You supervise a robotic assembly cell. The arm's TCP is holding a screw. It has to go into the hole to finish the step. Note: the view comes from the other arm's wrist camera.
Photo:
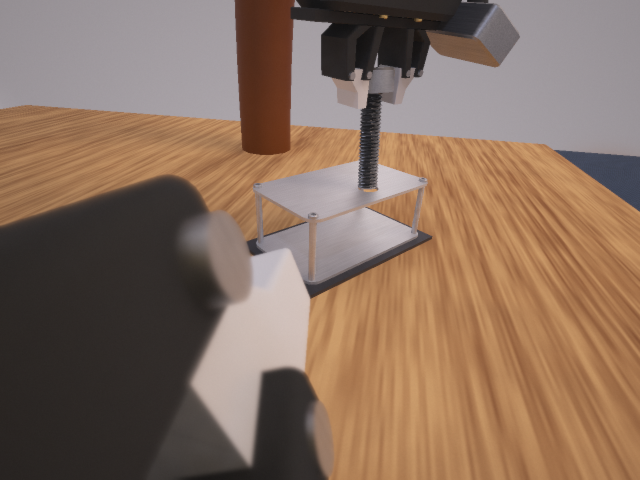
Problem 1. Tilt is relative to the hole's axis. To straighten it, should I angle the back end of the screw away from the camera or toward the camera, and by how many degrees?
Toward the camera, 3 degrees
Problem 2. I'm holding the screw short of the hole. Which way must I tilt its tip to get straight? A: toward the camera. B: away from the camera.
B
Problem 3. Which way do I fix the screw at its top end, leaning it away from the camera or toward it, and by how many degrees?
Toward the camera, 3°
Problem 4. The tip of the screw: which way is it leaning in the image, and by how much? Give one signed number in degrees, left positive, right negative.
-3°
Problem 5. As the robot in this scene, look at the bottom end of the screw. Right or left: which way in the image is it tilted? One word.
right
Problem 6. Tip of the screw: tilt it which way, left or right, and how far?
3° to the left
